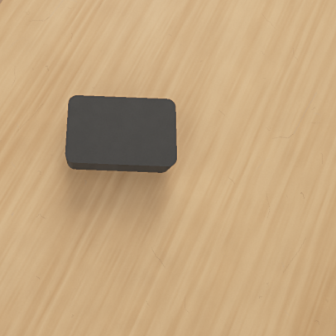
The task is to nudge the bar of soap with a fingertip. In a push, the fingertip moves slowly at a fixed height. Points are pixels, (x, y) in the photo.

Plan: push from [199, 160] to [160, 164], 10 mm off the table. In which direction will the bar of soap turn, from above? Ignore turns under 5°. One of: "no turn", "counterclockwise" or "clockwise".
clockwise
